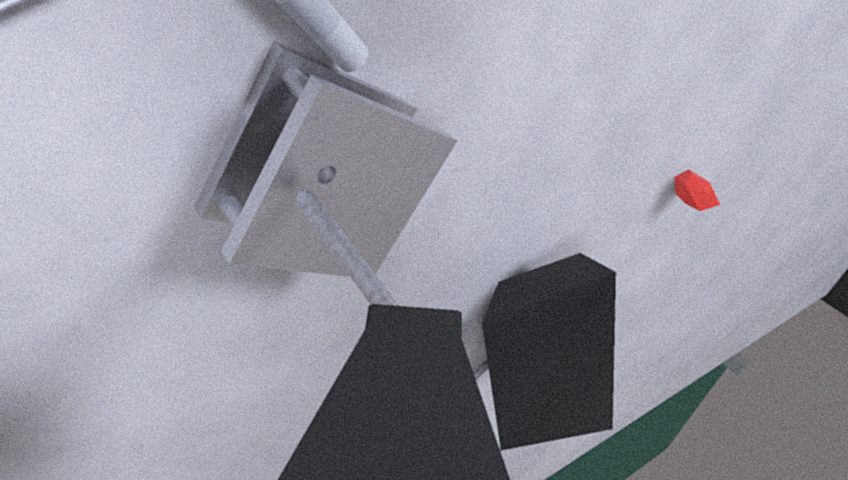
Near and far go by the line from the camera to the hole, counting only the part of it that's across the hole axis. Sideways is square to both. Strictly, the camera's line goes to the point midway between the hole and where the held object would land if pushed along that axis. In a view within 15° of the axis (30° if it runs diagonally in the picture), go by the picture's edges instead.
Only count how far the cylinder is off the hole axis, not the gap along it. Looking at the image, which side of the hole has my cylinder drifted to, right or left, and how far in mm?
Left, 7.1 mm
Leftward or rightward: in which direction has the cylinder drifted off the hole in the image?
Leftward
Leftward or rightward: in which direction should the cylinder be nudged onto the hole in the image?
Rightward
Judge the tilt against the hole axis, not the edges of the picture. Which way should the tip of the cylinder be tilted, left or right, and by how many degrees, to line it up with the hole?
Left, 3 degrees
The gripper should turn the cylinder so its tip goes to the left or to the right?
So the tip goes to the left.
